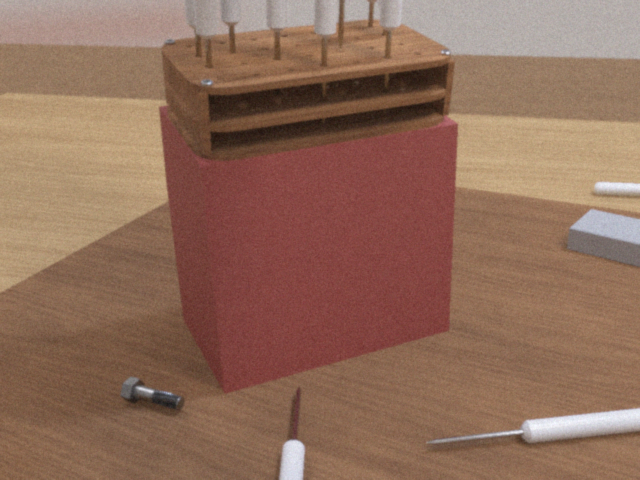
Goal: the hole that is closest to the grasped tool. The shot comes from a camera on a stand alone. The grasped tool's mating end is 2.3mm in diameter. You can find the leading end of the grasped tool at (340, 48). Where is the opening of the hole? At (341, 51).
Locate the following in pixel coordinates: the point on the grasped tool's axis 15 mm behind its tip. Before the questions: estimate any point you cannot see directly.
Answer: (341, 12)
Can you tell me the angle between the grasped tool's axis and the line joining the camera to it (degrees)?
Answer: 73°
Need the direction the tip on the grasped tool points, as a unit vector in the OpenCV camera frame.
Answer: [-0.02, 0.85, 0.52]
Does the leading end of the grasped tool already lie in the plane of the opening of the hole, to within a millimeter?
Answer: yes
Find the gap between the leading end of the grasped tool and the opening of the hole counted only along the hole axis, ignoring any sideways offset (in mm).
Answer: 1 mm
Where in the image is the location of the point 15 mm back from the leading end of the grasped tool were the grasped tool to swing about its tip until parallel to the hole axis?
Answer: (341, 12)
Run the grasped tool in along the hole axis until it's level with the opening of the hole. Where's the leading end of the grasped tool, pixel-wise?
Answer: (340, 50)
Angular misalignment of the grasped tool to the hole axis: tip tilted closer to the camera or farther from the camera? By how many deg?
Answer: 0°
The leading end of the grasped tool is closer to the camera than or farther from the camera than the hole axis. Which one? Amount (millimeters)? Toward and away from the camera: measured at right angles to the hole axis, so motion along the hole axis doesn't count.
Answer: farther, 1 mm
